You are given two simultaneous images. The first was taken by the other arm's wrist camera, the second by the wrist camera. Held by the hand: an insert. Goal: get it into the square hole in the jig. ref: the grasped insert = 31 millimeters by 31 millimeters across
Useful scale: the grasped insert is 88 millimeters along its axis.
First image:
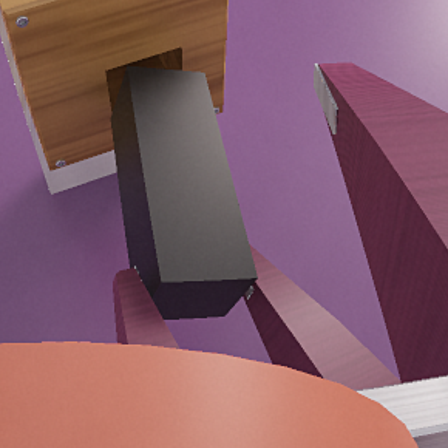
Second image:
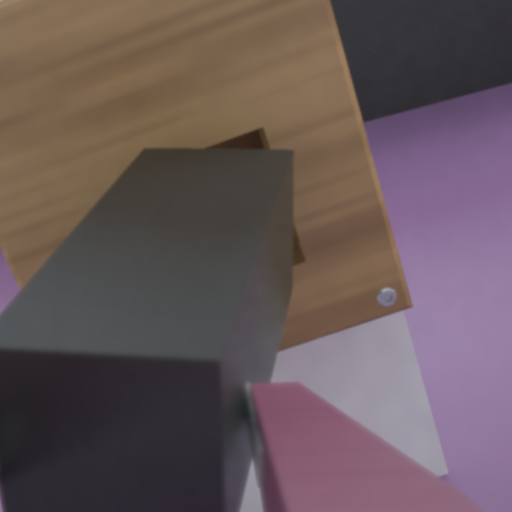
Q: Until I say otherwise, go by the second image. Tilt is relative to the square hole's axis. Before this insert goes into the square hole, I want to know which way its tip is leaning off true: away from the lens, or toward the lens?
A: Toward the lens

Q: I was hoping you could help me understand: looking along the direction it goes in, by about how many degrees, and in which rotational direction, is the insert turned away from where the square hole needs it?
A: 17.5° clockwise

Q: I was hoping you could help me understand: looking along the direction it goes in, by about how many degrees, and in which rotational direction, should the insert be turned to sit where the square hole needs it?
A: 17.5° counterclockwise

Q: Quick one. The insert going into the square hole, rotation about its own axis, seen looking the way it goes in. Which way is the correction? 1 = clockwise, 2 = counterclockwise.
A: 2

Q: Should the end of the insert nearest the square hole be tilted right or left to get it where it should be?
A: left

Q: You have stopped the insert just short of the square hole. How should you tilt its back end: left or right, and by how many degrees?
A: Right, 13.6°

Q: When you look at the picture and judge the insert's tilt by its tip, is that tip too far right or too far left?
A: The tip is too far right.

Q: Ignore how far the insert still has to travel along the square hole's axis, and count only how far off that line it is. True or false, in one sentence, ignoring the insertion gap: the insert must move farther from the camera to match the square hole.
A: True, it must move farther from the camera.

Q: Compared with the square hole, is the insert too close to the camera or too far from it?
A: Too close

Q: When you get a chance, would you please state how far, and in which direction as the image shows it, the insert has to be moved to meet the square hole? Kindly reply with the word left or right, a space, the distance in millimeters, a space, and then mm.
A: left 1 mm
